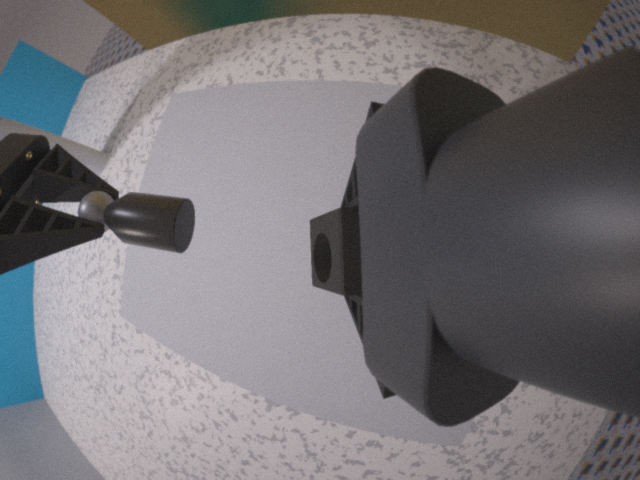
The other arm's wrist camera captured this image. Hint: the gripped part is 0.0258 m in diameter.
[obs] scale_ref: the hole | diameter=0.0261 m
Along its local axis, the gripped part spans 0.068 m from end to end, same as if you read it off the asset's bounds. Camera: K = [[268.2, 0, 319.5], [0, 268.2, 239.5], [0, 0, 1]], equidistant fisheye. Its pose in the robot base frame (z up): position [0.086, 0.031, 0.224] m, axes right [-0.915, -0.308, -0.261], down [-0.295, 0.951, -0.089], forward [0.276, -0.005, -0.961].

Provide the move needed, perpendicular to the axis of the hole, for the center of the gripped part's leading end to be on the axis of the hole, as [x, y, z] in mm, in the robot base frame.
[-4.8, 16.1, -2.3]
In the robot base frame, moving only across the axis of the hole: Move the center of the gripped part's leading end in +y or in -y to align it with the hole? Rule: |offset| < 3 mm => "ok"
+y
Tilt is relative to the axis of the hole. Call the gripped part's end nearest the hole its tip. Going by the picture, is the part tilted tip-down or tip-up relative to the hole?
tip-down
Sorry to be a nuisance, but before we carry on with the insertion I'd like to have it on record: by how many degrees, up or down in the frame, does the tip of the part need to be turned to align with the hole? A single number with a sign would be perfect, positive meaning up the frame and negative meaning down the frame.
+9°
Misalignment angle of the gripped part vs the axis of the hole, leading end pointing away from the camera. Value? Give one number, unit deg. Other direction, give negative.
-14
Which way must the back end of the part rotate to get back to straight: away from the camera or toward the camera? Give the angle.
Toward the camera, 14°
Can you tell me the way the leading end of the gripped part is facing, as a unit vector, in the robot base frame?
[-0.91, -0.17, -0.38]
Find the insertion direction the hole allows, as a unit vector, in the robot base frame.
[-0.76, -0.31, -0.58]
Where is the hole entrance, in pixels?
(321, 257)
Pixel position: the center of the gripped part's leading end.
(185, 226)
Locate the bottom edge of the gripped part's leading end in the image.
(182, 252)
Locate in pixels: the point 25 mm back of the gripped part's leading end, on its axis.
(141, 219)
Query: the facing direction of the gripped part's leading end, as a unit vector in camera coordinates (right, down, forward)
[0.98, 0.14, 0.11]
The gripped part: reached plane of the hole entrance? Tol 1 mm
no
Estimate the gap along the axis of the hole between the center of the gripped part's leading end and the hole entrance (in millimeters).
67.3
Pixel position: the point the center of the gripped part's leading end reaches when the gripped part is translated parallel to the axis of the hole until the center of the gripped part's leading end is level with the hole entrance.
(321, 224)
